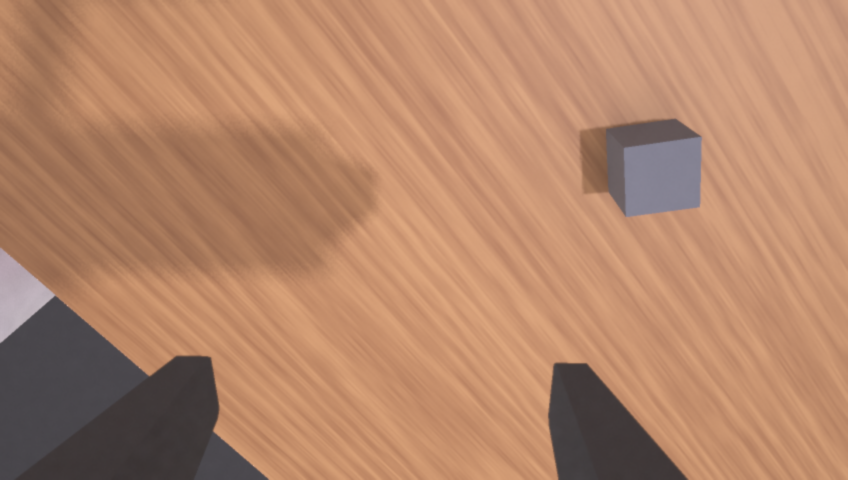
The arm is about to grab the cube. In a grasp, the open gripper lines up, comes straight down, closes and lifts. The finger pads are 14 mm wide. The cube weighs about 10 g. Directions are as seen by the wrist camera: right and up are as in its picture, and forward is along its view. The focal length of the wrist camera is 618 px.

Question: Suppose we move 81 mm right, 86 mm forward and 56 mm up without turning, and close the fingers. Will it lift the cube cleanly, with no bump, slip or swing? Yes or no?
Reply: Yes

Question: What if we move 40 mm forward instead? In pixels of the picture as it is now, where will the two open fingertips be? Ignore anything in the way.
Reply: [270, 345] and [516, 349]

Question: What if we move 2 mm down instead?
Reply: [215, 394] and [550, 401]

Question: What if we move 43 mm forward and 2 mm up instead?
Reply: [274, 336] and [514, 340]

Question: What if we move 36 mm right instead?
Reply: [417, 382] and [755, 389]

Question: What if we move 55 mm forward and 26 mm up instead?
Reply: [284, 239] and [508, 242]

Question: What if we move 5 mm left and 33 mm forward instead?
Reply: [241, 350] and [498, 354]

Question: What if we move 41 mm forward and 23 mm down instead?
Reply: [271, 437] and [516, 443]
